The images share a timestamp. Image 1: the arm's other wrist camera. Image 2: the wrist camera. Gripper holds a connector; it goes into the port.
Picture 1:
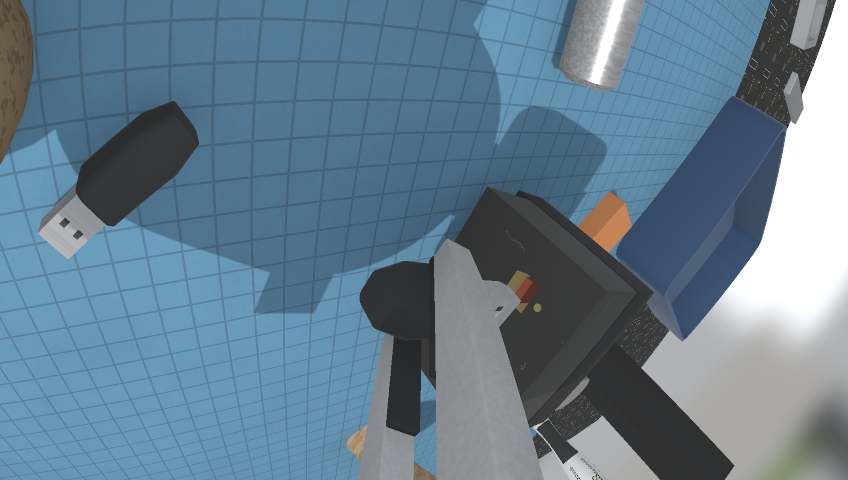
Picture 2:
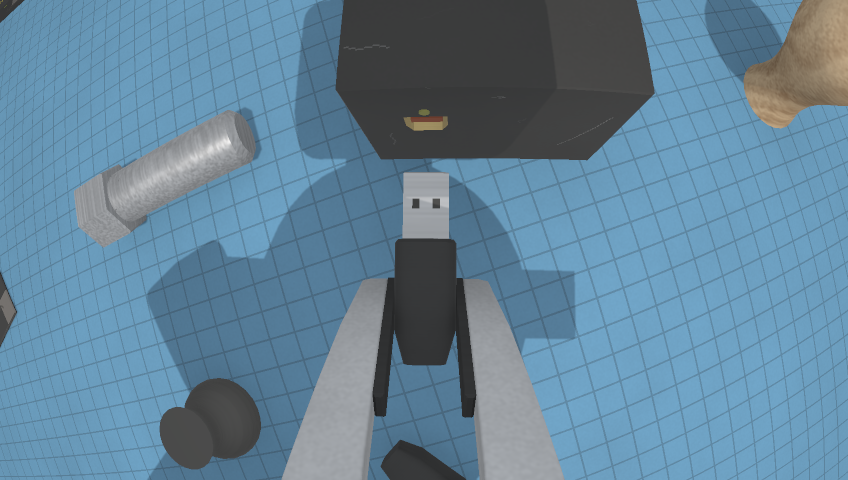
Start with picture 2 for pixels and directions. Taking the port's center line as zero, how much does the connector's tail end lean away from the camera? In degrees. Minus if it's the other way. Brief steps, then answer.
If it were straight, the connector would be seen about 76° from end-on
It's seen about 76° from end-on
Its tail end leans 76 - 76 = 0°
Final answer: 0
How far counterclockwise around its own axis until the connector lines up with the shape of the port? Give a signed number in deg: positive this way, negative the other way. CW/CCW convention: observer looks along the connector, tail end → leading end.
4
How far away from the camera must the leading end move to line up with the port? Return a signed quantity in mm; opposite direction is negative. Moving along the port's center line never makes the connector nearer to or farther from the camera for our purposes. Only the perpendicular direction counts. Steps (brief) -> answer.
Picture 2: leading end at (426, 176), port at (426, 123)
Picture 1: leading end at (501, 302), port at (520, 289)
Let g be the gap along the axis, d the offset away from picture 2's camera, and s the offset to the right in picture 2
s ≈ 0.0 mm
In picture 2 it looks 9.7 mm out along the axis: 0.94 g + 0.35 d = 9.7
In picture 1 it looks 2.9 mm across the axis (down is positive): -0.67 d + 0.74 s = 2.9
Solving: g = 11.9 mm, d = -4.3 mm
Final answer: 4.3
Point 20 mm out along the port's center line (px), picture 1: (466, 287)
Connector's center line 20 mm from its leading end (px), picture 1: (435, 301)
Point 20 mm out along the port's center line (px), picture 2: (425, 222)
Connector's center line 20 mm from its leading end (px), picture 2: (425, 285)
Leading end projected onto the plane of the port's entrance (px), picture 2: (426, 115)
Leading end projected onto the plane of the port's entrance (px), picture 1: (531, 302)
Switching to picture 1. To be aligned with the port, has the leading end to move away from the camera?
Yes
